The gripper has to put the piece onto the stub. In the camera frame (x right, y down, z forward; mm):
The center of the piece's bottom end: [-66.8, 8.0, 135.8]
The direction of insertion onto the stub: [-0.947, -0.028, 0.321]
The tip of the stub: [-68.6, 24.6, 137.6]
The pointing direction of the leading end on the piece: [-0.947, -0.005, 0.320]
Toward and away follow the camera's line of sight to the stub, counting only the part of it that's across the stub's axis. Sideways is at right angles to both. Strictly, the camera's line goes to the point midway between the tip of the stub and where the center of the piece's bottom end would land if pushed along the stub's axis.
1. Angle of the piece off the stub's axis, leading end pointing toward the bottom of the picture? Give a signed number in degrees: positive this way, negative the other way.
1.3

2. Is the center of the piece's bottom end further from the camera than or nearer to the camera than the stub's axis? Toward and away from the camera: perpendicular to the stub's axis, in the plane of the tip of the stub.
nearer

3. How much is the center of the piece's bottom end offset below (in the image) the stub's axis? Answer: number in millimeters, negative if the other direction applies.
-16.2
